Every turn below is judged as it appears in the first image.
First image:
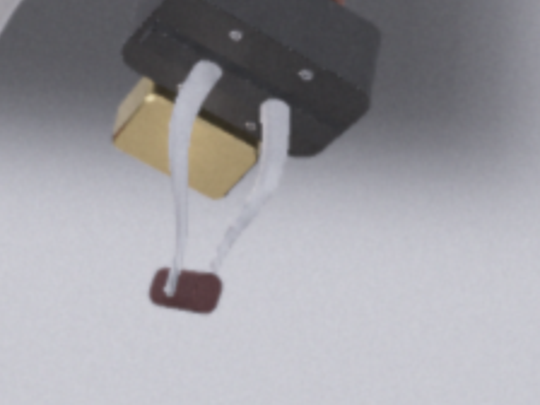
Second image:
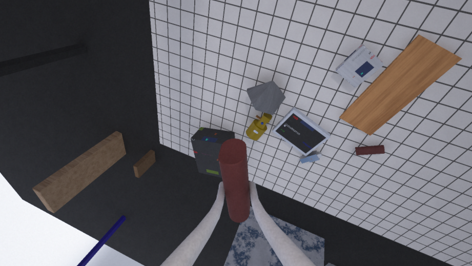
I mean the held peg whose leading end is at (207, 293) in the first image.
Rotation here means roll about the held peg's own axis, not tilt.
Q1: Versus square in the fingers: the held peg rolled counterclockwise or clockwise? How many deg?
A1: Counterclockwise, 7 deg

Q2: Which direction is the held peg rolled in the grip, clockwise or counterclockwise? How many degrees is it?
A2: Counterclockwise, 7 deg
